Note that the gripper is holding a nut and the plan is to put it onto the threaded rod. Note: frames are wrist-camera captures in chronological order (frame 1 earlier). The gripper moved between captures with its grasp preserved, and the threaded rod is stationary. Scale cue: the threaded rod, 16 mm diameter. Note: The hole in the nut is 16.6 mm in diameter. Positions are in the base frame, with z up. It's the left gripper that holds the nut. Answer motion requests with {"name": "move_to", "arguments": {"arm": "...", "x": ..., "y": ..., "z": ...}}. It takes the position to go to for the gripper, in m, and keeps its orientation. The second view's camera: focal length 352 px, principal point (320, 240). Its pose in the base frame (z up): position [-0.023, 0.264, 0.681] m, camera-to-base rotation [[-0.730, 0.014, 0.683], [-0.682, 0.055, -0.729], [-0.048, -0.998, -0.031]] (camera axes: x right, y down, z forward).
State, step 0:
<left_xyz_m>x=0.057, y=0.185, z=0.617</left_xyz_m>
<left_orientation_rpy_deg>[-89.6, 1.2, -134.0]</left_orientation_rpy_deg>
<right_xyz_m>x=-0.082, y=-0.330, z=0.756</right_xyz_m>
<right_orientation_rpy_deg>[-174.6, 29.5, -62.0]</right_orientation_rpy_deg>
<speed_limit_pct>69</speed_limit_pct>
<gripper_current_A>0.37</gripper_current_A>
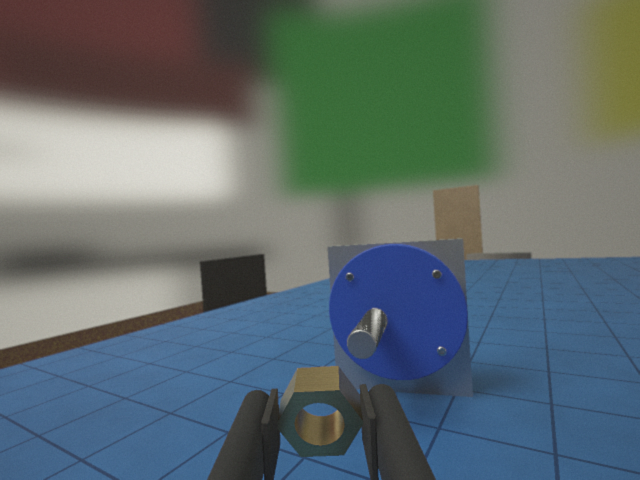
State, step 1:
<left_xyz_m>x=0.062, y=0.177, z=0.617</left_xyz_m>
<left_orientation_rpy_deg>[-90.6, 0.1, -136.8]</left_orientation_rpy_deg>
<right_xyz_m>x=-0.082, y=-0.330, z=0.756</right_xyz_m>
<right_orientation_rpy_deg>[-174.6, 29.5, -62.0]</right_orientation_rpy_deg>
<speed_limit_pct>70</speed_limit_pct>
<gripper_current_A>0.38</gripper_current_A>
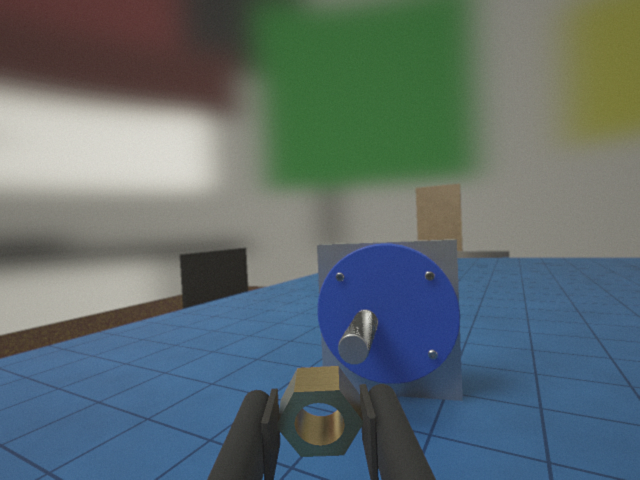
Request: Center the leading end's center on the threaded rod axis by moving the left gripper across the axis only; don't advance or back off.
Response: {"name": "move_to", "arguments": {"arm": "left", "x": 0.058, "y": 0.175, "z": 0.618}}
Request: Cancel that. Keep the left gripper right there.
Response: {"name": "move_to", "arguments": {"arm": "left", "x": 0.062, "y": 0.177, "z": 0.617}}
